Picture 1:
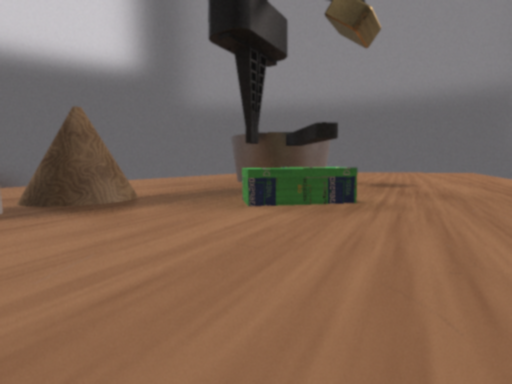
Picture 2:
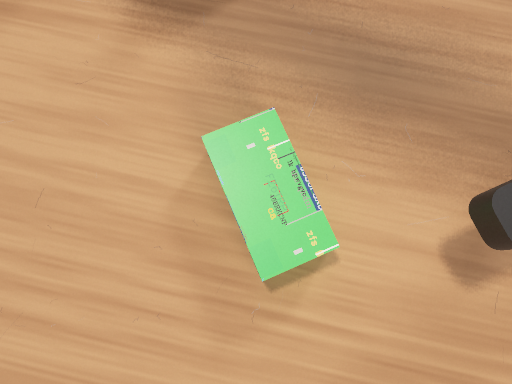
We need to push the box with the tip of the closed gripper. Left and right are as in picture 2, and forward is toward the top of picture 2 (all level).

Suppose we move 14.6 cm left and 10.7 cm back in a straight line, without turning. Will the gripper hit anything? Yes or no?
No
